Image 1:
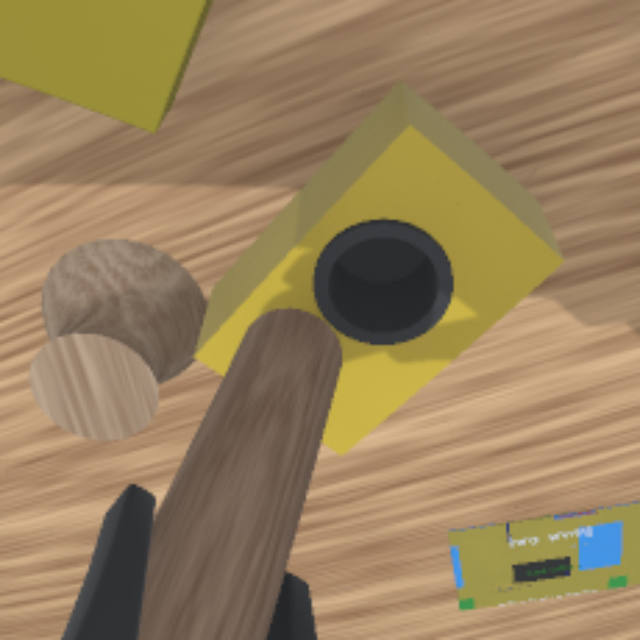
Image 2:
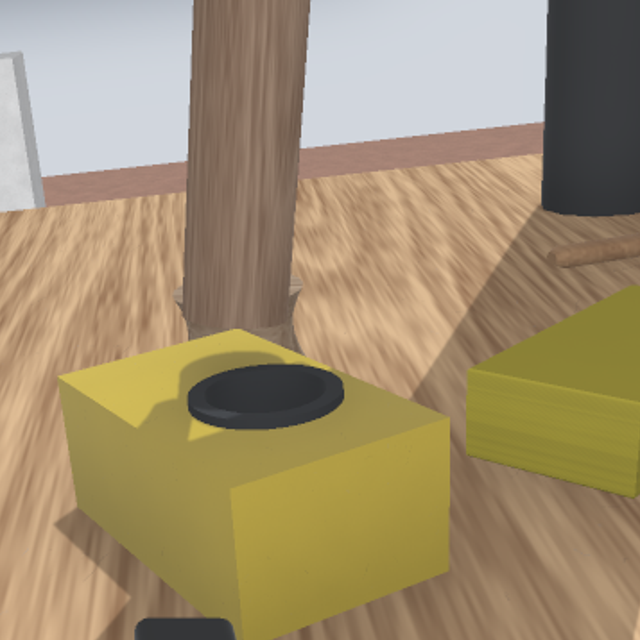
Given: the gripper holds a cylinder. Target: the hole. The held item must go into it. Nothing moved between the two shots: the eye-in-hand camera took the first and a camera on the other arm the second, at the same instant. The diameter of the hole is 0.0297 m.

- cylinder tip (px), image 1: x=291, y=354
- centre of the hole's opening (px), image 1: x=383, y=286
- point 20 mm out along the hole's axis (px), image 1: x=385, y=327
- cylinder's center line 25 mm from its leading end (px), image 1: x=273, y=403
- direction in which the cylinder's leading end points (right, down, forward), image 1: [0.23, -0.52, 0.82]
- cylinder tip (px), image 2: x=234, y=316
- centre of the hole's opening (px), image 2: x=264, y=390
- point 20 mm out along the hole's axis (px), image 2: x=258, y=310
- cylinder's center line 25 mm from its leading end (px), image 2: x=240, y=218
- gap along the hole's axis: 10.6 mm
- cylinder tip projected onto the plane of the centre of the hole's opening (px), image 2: x=237, y=355
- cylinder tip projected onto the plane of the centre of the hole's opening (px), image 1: x=294, y=332
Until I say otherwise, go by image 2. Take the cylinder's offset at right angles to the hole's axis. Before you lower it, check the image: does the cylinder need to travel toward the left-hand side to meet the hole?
No
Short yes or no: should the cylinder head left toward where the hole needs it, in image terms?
No
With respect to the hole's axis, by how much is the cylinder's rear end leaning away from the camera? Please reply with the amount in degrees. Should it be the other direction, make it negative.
4.3
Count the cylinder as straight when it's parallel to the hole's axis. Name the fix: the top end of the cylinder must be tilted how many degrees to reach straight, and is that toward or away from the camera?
4.3 degrees toward the camera
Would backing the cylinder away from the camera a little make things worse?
Yes
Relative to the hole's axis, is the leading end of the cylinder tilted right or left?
left
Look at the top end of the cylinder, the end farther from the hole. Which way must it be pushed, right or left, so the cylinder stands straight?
Left
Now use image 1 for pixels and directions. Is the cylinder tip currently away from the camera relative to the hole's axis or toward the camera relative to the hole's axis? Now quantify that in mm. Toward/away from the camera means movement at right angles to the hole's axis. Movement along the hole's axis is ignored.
15.8 mm away
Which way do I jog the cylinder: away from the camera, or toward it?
toward
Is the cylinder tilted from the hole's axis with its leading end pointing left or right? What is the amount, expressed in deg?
6.7° right
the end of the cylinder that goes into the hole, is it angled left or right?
right
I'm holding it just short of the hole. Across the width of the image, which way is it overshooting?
To the left.
